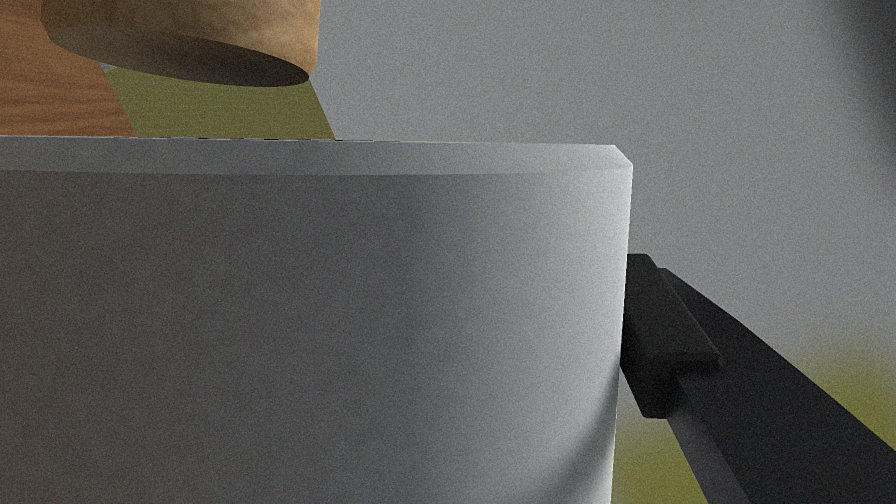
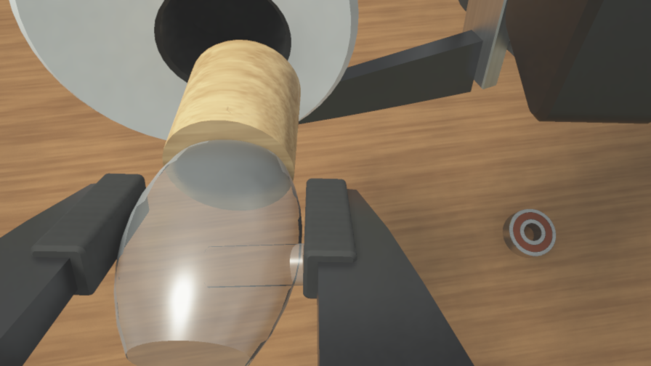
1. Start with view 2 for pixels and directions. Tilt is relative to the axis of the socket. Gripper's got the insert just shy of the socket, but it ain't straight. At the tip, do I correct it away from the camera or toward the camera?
Toward

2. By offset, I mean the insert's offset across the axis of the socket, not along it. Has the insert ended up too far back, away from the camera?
Yes

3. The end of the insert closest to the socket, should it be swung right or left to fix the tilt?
It should be swung left.

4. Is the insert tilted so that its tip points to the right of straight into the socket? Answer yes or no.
yes

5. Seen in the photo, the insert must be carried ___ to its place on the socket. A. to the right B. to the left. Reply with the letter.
B

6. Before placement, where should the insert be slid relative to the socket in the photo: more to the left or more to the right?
It should be slid more to the left.

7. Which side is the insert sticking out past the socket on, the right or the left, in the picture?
right
